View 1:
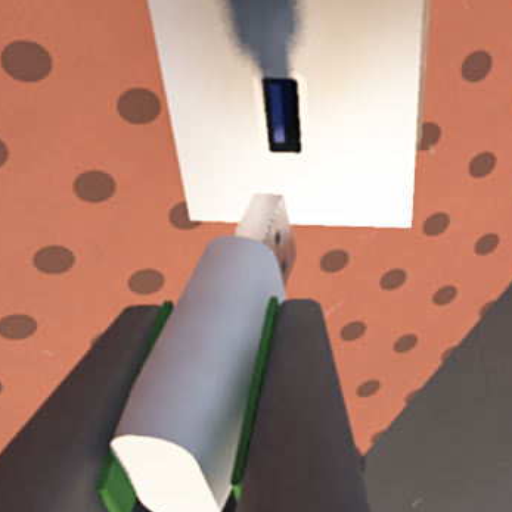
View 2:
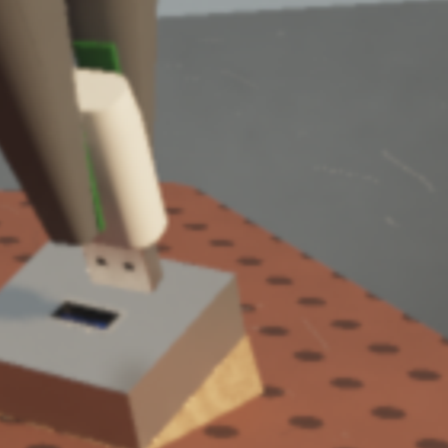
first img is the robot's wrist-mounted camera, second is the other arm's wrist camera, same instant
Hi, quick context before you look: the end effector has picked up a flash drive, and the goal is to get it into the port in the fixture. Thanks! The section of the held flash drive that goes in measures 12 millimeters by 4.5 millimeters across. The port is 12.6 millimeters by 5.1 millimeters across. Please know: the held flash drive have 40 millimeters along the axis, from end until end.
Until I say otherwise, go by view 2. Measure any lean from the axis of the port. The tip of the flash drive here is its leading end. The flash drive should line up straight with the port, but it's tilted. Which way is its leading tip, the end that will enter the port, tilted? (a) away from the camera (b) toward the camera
a
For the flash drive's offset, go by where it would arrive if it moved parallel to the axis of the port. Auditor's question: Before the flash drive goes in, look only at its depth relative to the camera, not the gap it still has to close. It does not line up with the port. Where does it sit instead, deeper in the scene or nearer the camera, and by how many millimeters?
Nearer the camera, 8 mm
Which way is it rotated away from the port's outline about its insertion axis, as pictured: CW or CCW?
CCW
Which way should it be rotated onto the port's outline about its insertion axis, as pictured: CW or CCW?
CW
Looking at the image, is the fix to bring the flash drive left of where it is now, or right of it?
The fix is to bring it left.
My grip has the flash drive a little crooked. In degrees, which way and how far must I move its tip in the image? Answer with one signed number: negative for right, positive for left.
3°
